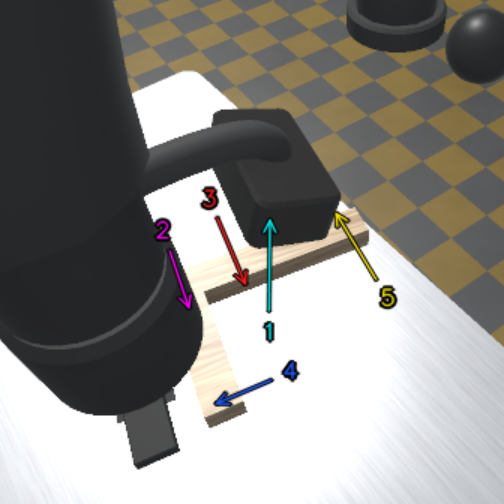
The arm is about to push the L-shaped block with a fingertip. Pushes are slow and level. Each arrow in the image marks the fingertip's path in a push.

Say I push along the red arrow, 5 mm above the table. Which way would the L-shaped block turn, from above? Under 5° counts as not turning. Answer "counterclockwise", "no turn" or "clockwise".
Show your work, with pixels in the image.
The push goes from (217, 217) to (245, 283).
In the image, it goes mostly down.
The center of mass is at (248, 292).
The push's line passes through the center of mass.
Pushing down, through the center of mass, slides it with almost no turn.
Answer: no turn
